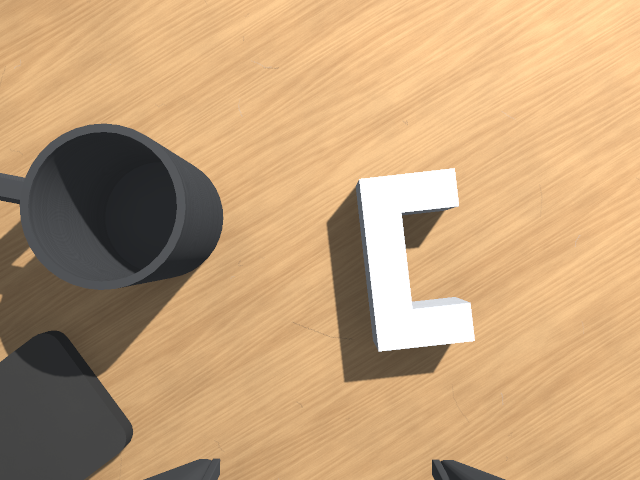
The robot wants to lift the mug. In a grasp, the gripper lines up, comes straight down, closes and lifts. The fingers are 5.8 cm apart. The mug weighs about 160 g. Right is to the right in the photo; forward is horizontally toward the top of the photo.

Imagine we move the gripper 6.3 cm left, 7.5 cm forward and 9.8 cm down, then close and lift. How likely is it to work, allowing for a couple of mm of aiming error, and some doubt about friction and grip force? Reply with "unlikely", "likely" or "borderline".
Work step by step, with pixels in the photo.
Open fingertips: (132, 216) and (253, 216)
Their height above the table: 4.3 cm
Way in: clear.
The fingers overlap it by 3.3 cm from their tips.
Width at the pads: 0.2 cm
Once gripped, the pads press on it head-on.
Weight: about 160 g
Center of mass: (128, 211), 3.9 cm horizontally from the middle of where it's gripped
The pads can hold that.
Answer: likely

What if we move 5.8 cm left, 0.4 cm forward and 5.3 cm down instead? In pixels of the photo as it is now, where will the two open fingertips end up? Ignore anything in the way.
(99, 394) and (250, 394)

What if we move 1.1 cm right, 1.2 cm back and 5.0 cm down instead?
(277, 439) and (432, 439)
